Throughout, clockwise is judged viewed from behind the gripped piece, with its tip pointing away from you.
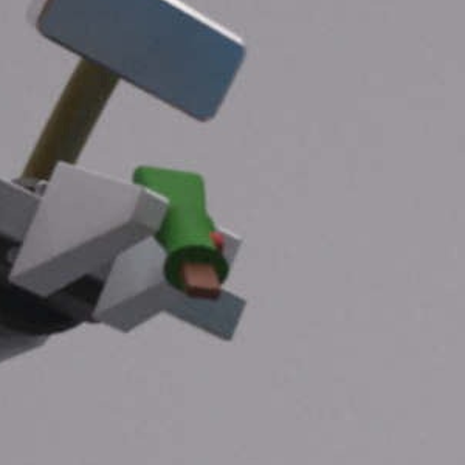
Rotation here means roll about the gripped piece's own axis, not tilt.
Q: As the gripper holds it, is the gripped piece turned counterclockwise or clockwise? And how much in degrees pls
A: 21° clockwise
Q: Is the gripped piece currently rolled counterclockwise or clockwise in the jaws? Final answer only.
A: clockwise
